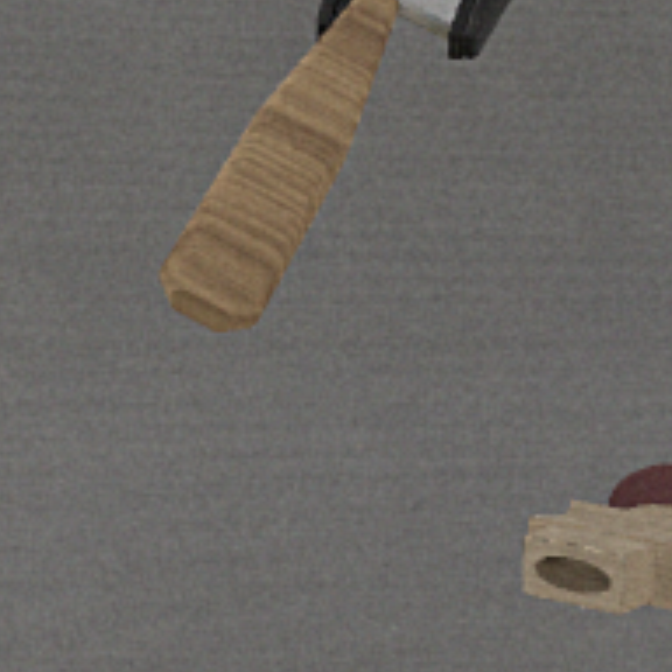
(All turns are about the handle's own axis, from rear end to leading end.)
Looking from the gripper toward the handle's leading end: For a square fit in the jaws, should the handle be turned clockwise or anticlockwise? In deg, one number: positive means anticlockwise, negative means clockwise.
-24
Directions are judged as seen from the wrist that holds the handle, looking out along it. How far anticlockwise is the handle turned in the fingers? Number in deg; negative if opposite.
24
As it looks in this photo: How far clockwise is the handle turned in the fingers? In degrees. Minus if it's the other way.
24
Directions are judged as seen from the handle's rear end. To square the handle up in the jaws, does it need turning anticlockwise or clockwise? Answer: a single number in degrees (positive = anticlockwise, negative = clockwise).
-24
